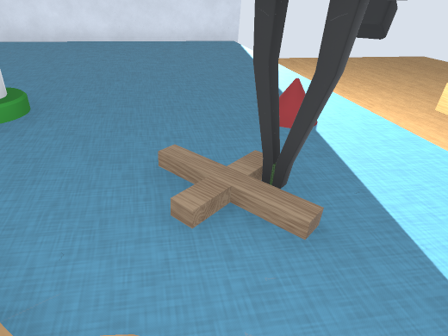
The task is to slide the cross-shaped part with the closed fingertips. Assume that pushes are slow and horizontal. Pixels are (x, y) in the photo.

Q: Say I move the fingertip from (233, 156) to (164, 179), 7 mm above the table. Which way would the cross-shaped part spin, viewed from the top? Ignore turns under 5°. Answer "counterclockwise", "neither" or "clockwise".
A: counterclockwise
